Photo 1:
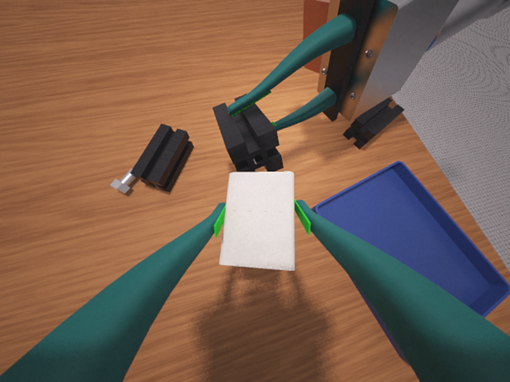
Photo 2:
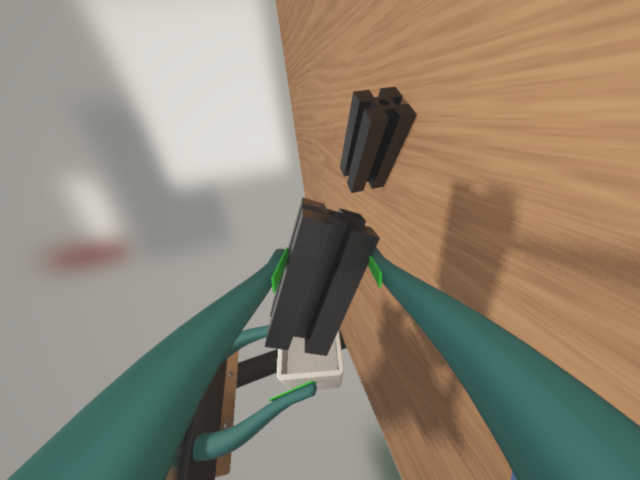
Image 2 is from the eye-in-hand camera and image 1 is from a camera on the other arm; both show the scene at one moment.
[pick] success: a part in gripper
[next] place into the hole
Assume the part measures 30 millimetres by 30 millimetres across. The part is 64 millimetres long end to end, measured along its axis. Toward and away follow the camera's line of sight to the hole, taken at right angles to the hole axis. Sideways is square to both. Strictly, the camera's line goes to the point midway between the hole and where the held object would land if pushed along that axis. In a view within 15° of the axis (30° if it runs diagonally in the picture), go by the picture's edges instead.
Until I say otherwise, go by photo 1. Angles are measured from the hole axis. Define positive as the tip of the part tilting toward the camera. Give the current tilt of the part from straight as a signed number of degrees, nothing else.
26.9

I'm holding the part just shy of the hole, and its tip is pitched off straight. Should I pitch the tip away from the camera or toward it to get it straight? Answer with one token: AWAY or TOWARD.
AWAY

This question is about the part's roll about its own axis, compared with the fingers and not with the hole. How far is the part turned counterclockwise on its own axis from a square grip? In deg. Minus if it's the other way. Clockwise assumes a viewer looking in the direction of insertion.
4.9

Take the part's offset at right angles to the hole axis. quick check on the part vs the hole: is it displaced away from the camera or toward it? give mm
toward the camera, 5 mm

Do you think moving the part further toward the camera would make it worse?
Yes

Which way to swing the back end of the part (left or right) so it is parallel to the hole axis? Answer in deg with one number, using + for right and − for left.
20.1

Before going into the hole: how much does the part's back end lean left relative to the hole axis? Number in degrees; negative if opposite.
20.1

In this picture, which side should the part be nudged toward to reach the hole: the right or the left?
It should be nudged toward the right.

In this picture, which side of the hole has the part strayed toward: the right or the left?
It has strayed toward the left.

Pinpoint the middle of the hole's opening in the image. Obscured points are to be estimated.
(264, 183)

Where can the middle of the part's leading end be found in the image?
(258, 159)

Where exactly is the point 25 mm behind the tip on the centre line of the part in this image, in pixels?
(247, 140)

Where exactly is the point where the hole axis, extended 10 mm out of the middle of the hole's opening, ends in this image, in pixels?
(264, 168)

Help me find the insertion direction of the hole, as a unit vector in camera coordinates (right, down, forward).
[-0.06, 0.95, -0.31]

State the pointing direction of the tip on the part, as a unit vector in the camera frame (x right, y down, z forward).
[0.29, 0.68, -0.67]

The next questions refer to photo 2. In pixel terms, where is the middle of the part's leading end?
(297, 327)

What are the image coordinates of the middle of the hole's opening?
(309, 341)

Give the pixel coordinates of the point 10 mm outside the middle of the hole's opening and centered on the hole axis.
(307, 335)

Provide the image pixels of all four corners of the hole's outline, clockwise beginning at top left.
(283, 317), (333, 313), (339, 369), (281, 374)

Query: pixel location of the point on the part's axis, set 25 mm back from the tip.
(310, 289)

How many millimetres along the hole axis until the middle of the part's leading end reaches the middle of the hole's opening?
14 mm

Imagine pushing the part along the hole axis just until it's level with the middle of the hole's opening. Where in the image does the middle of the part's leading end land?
(300, 335)

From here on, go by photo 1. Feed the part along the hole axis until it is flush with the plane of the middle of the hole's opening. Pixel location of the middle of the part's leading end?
(256, 180)

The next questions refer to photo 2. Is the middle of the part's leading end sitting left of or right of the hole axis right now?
Left

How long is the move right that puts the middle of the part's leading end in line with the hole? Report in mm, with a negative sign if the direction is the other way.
4
